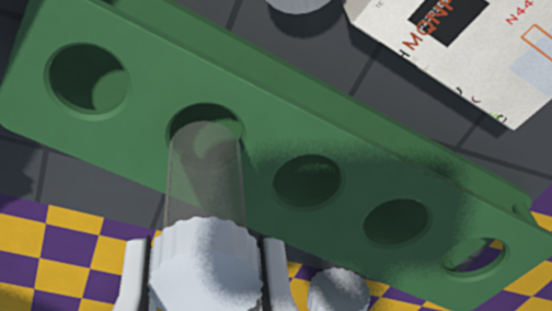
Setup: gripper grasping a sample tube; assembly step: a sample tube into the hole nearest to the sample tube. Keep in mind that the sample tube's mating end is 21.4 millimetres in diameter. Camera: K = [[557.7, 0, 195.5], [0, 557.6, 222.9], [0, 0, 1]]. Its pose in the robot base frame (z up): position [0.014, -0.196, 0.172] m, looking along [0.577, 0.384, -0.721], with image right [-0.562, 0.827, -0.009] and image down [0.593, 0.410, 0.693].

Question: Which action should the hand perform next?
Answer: It's lined up and straight, so guide it straight in.
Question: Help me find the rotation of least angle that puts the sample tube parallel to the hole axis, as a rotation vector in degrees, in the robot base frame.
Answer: [0, 0, 0]
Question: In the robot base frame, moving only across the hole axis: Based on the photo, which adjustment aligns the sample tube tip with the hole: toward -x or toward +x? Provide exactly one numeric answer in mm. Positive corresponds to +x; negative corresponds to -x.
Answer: +0.2
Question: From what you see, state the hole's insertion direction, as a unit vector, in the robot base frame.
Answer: [0.00, 0.00, -1.00]
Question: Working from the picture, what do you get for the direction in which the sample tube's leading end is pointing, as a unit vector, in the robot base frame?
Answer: [0.00, 0.00, -1.00]
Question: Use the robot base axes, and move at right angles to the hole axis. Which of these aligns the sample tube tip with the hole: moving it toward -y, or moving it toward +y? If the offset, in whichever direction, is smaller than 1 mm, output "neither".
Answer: neither
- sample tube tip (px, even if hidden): [204, 149]
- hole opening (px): [205, 137]
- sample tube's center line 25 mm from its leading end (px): [204, 204]
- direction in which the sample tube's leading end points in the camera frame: [0.01, -0.69, 0.72]
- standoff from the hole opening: 6.6 mm
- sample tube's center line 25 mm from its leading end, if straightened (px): [204, 204]
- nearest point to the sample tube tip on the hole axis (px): [205, 150]
